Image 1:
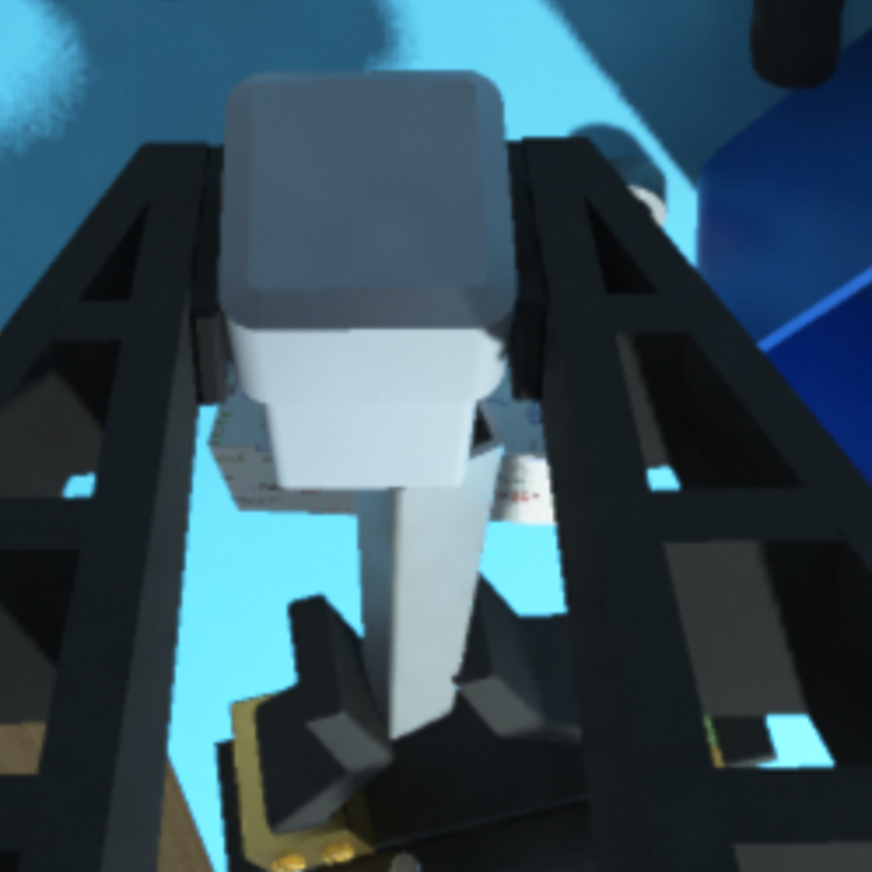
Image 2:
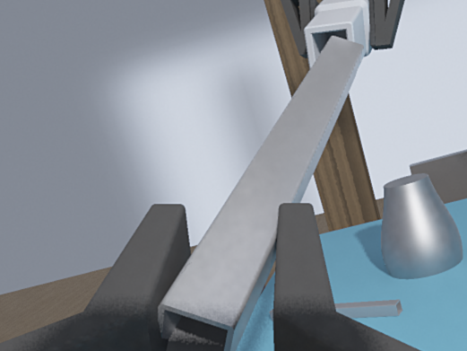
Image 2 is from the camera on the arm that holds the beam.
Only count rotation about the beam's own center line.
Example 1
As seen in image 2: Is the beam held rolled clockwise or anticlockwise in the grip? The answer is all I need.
Clockwise
